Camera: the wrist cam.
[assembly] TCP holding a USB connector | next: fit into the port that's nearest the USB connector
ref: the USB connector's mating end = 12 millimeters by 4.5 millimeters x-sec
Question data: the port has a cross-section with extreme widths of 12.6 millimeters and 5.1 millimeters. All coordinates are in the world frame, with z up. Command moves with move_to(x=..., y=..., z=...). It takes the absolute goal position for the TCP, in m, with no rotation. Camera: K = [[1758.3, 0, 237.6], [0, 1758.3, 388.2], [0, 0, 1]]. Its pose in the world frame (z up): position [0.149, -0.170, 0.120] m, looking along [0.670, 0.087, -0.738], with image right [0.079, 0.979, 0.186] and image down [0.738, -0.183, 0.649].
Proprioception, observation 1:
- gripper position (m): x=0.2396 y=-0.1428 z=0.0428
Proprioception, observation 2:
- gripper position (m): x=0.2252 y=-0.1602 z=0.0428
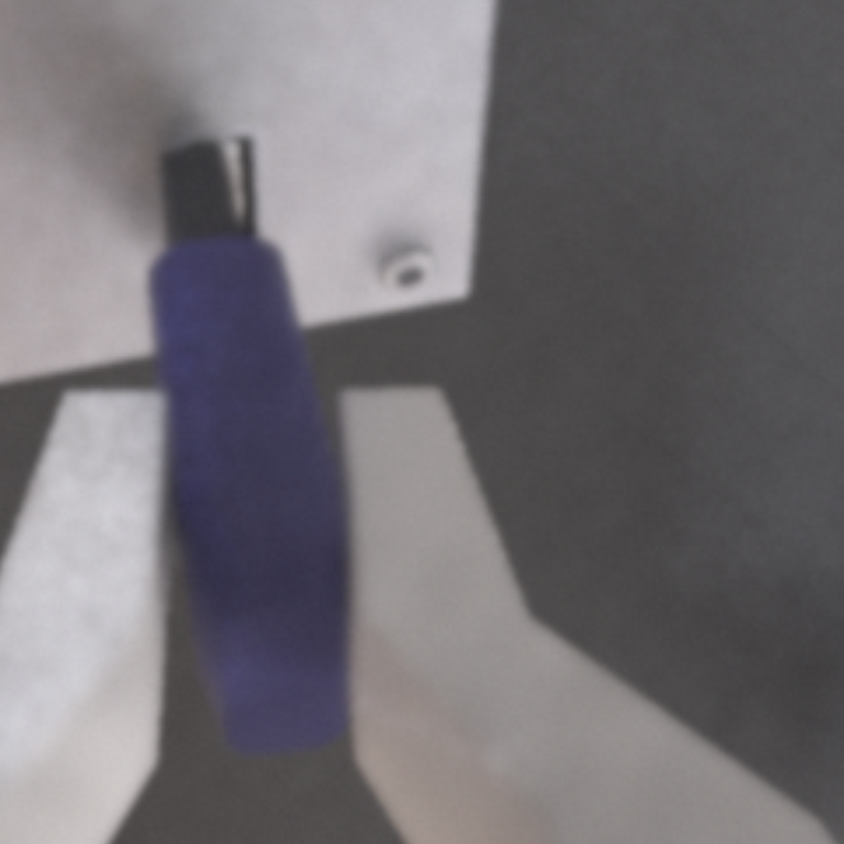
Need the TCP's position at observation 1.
x=0.2396 y=-0.1428 z=0.0428
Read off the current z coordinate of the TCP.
0.0428
